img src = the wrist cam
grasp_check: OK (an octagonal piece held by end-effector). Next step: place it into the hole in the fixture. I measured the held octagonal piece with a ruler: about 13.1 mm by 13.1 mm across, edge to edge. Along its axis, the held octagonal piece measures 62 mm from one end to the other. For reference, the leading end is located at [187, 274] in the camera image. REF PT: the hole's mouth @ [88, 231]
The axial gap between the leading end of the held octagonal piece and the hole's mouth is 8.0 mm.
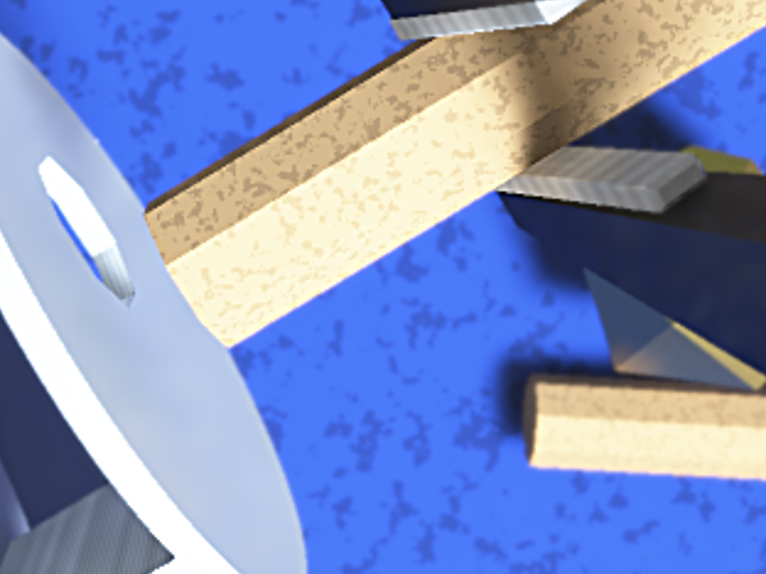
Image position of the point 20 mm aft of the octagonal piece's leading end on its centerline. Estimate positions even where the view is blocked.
[391, 150]

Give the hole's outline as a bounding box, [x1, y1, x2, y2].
[40, 158, 134, 305]

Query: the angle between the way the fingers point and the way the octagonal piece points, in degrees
74

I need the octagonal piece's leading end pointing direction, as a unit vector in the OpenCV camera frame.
[-0.85, 0.52, 0.04]

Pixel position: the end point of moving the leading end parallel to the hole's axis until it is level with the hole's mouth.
[106, 323]

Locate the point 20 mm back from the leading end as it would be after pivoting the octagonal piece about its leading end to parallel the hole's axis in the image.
[391, 150]

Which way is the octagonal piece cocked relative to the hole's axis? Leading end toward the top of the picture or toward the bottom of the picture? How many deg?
0 degrees

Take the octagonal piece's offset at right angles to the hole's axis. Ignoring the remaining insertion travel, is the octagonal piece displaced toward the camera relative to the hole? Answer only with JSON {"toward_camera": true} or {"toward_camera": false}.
{"toward_camera": true}

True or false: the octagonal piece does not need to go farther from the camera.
False
